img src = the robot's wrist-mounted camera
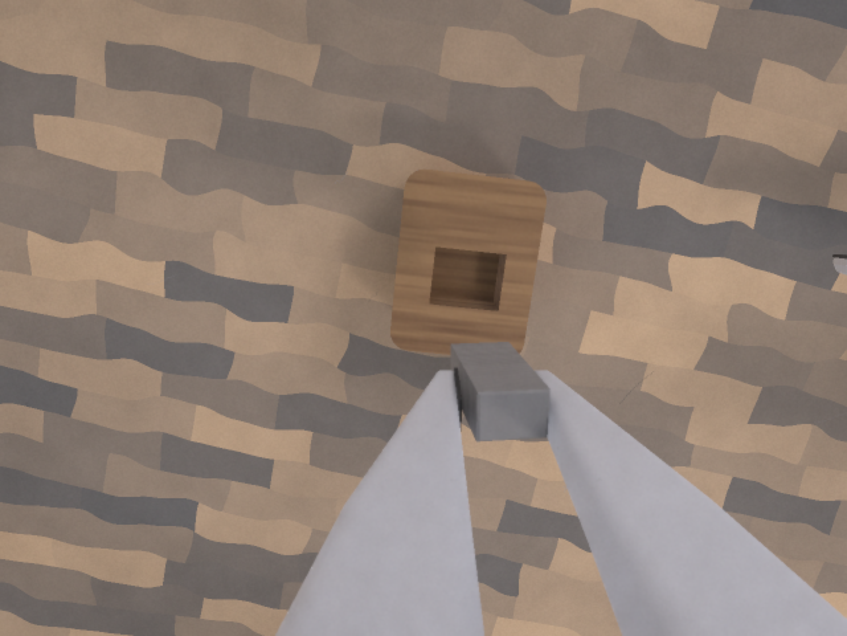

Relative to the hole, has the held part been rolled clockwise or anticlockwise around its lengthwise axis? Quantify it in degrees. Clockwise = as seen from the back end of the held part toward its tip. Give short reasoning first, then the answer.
Across its tip, its midline runs from (452, 363) to (505, 361)
Matched to the hole, that would run from (452, 360) to (505, 364)
So it's rolled about 6° anticlockwise
So: 6 deg anticlockwise

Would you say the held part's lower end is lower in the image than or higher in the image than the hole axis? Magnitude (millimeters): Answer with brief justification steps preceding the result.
Tip at (478, 362), hole at (467, 279)
Gap along the axis ≈ 42.6 mm
Pushed straight in, it lands at (465, 318)
Its miss has a component of 39.5 px toward the bottom of the picture
Scale that way ≈ 3.12 px/mm
Offset = 39.5 / 3.12 = 12.7 mm
So: 12.7 mm lower
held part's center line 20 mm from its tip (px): (498, 392)
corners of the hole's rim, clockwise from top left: (435, 246), (506, 254), (498, 311), (429, 303)
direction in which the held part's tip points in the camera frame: [-0.12, -0.25, 0.96]
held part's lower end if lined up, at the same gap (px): (481, 312)
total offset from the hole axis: 12.7 mm
